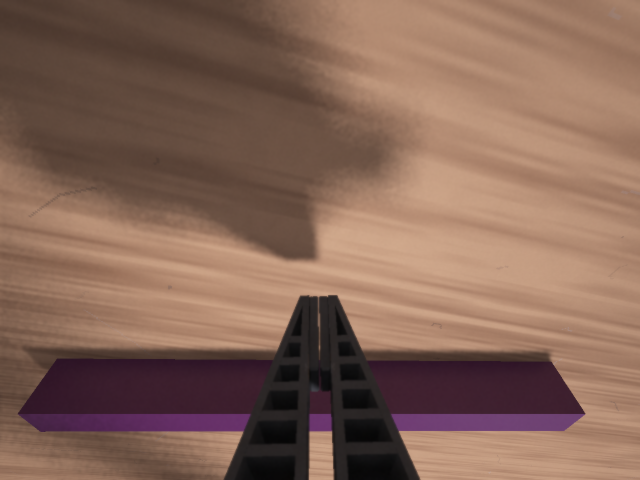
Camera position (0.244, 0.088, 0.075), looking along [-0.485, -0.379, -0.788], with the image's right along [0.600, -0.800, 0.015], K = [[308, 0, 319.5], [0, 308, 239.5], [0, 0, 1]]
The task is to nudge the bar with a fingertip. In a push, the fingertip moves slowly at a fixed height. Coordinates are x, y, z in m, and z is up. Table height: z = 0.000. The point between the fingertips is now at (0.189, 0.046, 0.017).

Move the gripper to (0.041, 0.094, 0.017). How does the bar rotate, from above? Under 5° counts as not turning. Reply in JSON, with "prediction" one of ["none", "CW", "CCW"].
{"prediction": "CCW"}

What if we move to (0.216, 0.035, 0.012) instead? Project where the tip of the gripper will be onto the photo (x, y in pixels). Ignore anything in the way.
(408, 253)

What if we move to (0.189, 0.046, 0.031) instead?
(319, 350)
